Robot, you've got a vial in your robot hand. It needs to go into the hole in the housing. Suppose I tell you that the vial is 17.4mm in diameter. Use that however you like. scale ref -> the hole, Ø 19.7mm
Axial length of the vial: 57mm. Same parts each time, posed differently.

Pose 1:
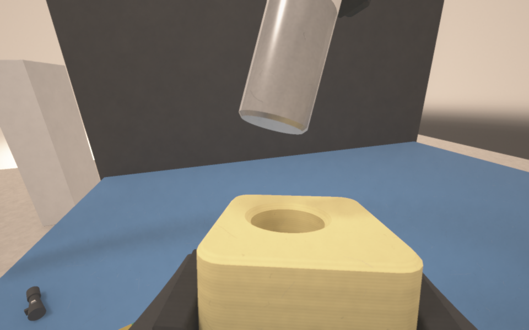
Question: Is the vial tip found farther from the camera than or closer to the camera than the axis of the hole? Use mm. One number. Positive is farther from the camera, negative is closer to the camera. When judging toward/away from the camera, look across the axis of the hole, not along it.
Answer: -2.3

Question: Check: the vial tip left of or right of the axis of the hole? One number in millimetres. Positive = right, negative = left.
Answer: -4.4

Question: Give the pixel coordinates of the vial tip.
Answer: (272, 125)

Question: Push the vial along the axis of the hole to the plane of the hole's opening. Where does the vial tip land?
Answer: (270, 217)

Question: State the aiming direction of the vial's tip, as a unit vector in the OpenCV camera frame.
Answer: [-0.25, 0.97, 0.02]

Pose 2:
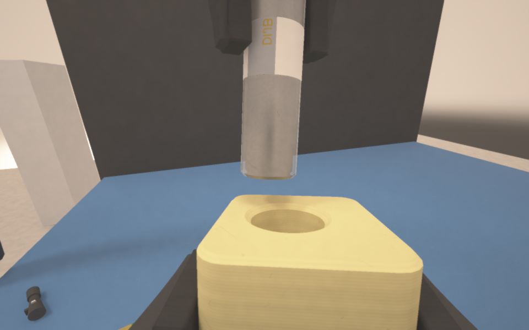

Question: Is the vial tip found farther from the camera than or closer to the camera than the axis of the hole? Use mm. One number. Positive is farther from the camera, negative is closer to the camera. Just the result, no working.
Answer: +11.7

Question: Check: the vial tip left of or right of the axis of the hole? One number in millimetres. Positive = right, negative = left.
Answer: -5.7

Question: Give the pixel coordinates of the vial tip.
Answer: (268, 175)

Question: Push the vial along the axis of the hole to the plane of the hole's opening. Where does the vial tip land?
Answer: (268, 202)

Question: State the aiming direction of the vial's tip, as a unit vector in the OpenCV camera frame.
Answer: [-0.04, 0.99, 0.12]

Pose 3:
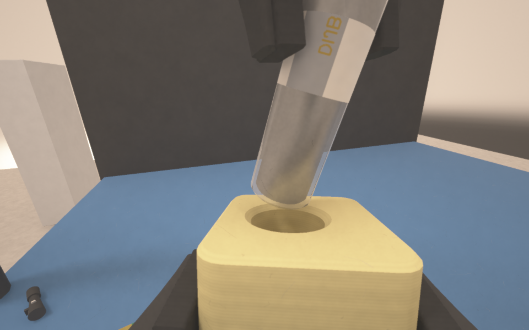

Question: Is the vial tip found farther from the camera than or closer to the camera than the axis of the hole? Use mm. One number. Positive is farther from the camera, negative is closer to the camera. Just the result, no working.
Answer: +4.1

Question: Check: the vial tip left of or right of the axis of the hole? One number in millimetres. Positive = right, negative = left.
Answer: -2.3

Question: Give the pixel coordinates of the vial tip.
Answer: (279, 193)

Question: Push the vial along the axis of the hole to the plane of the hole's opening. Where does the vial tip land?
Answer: (279, 209)

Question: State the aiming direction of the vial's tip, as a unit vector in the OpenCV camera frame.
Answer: [-0.25, 0.90, 0.37]

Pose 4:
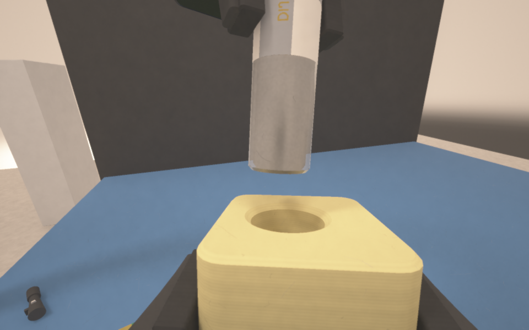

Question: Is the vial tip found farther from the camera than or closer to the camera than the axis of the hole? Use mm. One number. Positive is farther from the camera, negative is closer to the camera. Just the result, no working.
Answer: +5.1

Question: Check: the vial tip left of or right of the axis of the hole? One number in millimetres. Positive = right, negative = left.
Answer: -2.7

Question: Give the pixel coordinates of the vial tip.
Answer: (278, 169)

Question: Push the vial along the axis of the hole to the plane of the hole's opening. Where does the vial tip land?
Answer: (277, 208)

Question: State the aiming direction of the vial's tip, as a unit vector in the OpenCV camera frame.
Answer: [-0.05, 0.99, 0.11]

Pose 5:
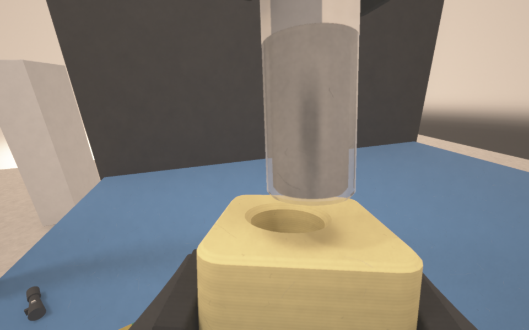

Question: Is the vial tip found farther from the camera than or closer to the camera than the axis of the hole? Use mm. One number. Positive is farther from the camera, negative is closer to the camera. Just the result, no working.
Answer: -13.3

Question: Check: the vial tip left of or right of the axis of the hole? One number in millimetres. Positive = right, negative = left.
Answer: +4.9

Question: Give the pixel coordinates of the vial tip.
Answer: (309, 193)

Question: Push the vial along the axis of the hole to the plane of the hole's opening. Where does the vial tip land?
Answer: (307, 238)

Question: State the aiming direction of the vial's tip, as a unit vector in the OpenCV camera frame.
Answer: [0.04, 0.99, 0.15]

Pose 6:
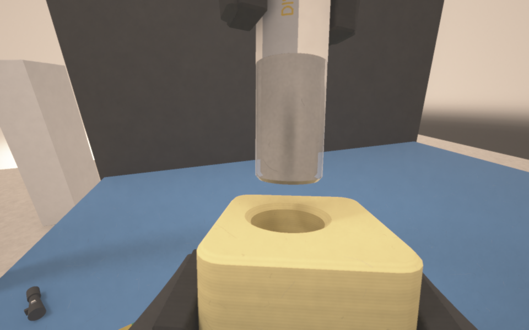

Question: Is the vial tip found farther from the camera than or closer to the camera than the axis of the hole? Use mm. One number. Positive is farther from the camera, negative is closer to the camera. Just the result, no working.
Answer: 0.0

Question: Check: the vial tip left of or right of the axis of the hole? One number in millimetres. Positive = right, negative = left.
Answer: 0.0

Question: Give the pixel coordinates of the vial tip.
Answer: (288, 178)

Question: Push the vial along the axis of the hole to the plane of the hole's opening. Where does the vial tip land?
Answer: (287, 215)

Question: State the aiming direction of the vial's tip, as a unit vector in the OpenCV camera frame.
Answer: [-0.01, 0.99, 0.13]
